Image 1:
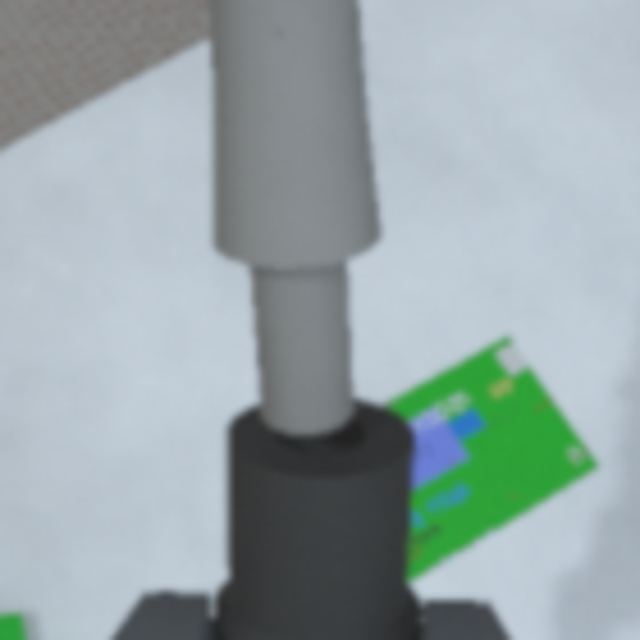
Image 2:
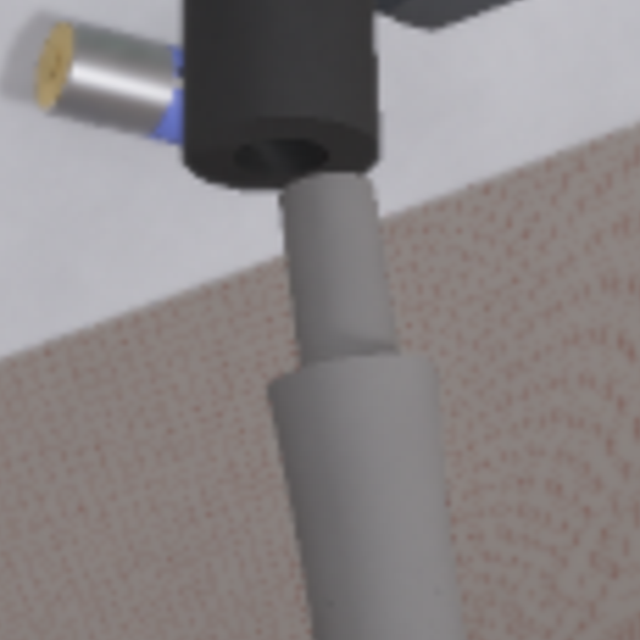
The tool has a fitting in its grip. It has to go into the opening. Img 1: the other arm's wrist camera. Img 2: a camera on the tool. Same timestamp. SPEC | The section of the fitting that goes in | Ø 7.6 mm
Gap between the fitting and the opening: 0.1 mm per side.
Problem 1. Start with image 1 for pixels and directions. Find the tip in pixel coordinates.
(307, 412)
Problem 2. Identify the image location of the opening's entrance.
(320, 433)
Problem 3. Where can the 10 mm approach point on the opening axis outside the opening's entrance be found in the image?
(322, 324)
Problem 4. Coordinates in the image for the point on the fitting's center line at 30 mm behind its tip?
(286, 47)
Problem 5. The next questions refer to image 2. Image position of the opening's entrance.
(281, 157)
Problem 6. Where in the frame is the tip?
(326, 190)
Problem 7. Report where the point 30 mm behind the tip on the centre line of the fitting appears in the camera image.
(379, 572)
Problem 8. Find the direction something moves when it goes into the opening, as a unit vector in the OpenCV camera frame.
[-0.05, -0.93, 0.37]
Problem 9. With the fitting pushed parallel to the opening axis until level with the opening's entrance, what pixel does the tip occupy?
(324, 144)
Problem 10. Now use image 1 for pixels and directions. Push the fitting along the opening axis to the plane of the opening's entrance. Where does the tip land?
(306, 454)
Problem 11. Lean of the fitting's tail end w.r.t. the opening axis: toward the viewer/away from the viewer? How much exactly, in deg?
Toward, 4°
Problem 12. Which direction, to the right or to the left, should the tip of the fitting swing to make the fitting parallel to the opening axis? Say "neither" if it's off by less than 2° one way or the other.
Left
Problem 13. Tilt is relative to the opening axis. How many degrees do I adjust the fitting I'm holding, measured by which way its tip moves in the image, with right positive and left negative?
-4°
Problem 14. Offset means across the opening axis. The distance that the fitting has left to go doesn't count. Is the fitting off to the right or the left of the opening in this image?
The left
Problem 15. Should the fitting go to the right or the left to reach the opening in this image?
The right
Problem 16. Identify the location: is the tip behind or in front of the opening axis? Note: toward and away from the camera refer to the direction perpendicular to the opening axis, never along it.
In front
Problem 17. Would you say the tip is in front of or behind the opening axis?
In front
